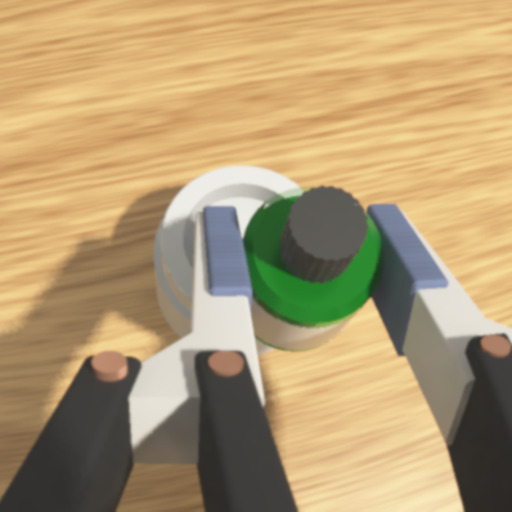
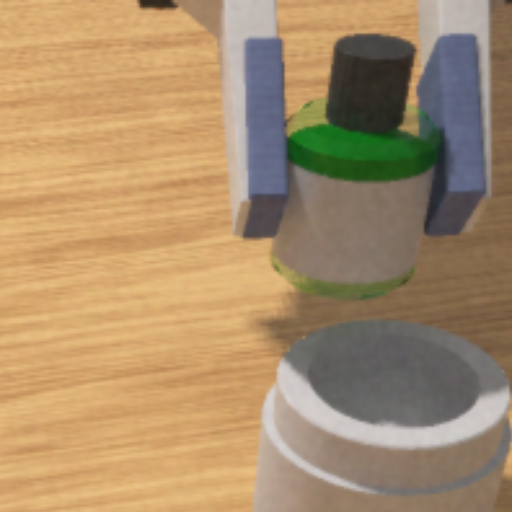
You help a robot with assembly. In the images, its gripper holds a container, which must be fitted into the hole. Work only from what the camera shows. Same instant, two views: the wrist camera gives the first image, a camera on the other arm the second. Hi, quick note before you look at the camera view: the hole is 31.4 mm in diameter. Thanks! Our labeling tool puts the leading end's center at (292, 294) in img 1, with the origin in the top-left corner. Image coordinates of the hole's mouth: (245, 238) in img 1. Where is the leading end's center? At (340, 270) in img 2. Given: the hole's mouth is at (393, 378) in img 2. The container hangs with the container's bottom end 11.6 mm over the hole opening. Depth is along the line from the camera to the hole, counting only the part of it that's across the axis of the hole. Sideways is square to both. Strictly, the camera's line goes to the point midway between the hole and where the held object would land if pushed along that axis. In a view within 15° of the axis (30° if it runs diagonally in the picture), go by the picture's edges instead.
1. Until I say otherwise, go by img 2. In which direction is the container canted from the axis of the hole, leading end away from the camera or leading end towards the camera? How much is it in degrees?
2.2 degrees towards
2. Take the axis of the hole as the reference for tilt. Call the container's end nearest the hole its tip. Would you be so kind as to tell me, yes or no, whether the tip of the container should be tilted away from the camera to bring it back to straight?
Yes
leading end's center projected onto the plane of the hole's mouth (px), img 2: (332, 324)
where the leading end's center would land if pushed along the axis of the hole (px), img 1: (284, 310)
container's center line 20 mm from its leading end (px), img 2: (356, 167)
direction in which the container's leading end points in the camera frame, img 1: [0.02, 0.50, 0.87]
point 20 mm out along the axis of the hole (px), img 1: (254, 201)
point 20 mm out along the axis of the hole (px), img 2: (411, 281)
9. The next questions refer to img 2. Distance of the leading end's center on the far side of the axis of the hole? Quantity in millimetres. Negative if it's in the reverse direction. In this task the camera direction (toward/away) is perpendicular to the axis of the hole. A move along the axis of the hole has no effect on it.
17
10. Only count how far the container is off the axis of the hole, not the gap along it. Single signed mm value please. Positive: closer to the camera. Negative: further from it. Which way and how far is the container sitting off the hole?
-17
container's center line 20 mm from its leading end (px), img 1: (307, 264)
